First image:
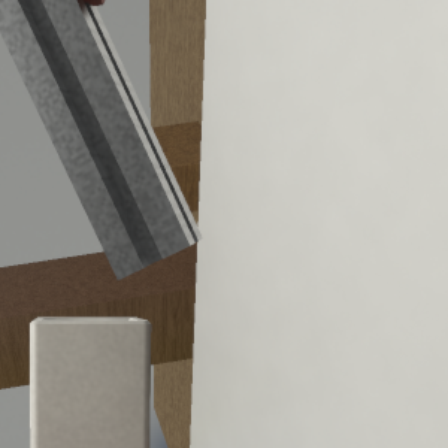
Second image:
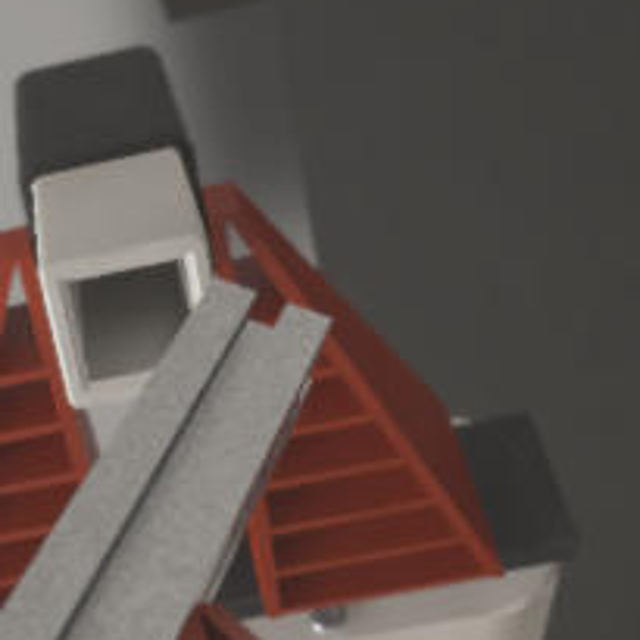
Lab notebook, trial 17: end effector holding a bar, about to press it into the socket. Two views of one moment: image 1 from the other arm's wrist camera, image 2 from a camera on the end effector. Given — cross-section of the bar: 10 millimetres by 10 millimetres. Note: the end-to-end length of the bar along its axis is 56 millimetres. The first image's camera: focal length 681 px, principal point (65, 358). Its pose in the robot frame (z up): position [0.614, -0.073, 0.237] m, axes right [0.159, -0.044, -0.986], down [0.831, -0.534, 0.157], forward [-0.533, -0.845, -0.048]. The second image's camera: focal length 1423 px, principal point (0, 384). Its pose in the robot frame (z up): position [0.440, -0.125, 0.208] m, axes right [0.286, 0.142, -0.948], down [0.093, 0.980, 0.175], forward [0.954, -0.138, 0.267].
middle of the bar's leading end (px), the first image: (161, 258)
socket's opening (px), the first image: (88, 319)
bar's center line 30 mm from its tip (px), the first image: (60, 42)
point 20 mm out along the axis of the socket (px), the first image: (89, 162)
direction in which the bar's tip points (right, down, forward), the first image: [0.44, 0.90, 0.09]
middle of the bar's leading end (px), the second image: (258, 346)
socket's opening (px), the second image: (137, 325)
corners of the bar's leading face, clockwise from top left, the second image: (213, 277), (332, 318), (300, 413), (189, 372)
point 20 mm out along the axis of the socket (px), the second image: (161, 447)
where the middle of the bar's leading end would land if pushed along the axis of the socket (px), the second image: (243, 304)
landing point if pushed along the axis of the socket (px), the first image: (160, 319)
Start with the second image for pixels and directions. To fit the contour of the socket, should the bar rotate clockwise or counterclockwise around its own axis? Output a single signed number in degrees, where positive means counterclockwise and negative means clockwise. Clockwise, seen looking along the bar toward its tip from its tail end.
+22
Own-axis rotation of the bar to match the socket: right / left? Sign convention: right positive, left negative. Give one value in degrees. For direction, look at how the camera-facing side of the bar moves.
-22
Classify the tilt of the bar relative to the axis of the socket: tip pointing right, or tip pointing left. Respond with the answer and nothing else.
right
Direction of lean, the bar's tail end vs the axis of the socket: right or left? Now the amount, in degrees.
left, 26°
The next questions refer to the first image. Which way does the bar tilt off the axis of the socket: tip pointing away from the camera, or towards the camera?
away
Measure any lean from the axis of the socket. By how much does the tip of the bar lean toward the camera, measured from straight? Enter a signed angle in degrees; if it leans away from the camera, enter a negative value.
-3°
